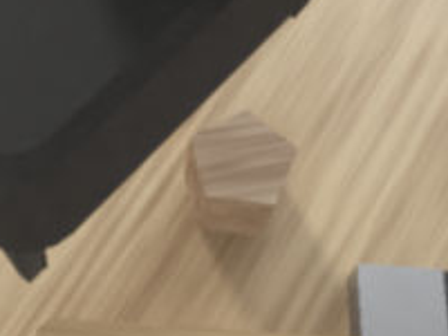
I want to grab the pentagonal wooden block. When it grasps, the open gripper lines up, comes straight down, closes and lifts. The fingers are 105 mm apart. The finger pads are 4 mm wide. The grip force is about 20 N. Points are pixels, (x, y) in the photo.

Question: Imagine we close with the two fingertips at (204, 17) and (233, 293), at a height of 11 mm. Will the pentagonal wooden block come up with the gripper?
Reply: Yes
